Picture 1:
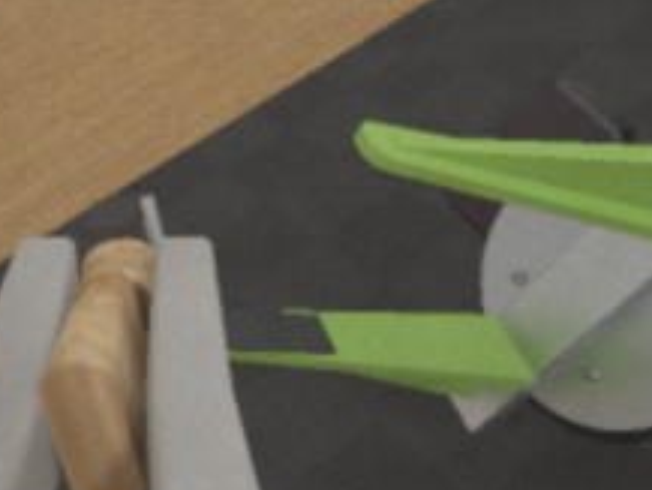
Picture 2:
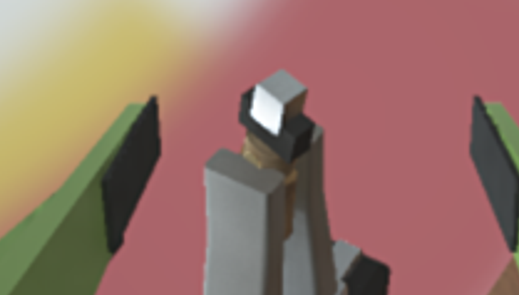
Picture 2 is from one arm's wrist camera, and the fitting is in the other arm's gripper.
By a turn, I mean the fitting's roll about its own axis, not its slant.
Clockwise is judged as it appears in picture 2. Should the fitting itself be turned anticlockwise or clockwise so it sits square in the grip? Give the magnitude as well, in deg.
Anticlockwise, 12 degrees
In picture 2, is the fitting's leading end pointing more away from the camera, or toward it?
Toward
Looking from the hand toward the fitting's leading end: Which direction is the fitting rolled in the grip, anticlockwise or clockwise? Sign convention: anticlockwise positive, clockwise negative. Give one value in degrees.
12
